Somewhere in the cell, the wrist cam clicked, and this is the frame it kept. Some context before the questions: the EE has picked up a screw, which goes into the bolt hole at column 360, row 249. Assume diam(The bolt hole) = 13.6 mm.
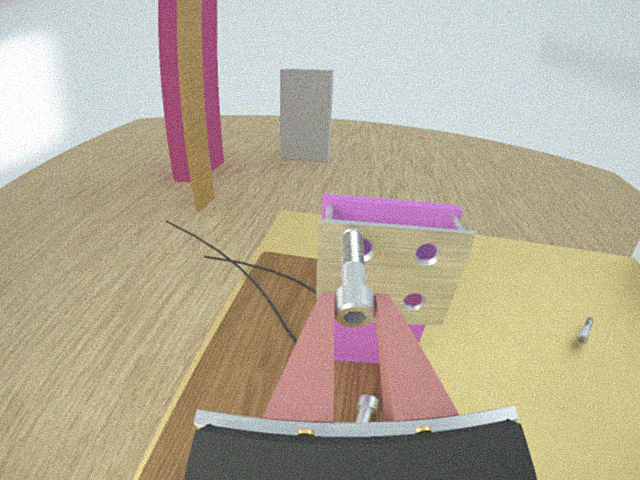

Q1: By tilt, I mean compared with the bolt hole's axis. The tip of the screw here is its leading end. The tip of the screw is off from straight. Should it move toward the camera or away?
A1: away
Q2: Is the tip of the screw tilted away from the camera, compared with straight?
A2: No
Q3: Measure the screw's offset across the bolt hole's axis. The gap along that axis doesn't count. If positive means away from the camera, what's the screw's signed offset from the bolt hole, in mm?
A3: -15.5 mm
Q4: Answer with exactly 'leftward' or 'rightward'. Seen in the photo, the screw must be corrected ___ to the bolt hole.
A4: rightward
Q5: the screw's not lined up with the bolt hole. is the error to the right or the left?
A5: to the left
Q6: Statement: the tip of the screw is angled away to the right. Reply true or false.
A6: false
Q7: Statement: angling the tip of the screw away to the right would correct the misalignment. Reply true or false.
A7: true
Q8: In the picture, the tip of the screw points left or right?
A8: left
